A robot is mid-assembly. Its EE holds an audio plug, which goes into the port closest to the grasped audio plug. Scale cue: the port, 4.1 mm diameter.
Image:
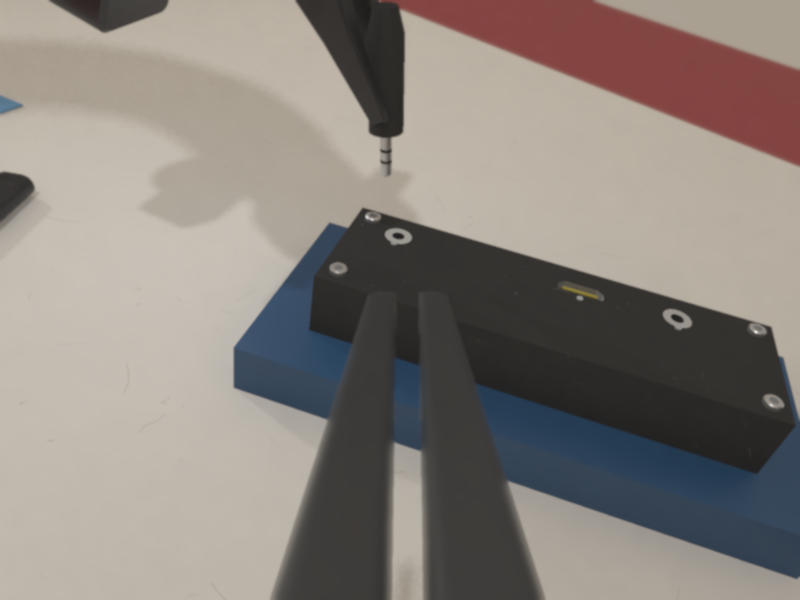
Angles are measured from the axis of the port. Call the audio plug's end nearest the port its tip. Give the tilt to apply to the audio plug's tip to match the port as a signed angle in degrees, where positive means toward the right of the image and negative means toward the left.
-8°
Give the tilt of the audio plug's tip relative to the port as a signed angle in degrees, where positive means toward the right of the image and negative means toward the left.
+8°
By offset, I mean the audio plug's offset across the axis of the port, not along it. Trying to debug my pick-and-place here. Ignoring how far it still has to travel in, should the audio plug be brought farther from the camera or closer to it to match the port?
Farther
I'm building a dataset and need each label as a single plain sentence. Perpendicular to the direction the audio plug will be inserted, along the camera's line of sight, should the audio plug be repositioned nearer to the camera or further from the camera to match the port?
It should be repositioned further from the camera.
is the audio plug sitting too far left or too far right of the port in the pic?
too far left
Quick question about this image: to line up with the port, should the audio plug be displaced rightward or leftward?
It should be displaced rightward.
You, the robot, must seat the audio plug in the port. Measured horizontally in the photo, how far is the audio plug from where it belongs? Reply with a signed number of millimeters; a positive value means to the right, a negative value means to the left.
-6.9 mm
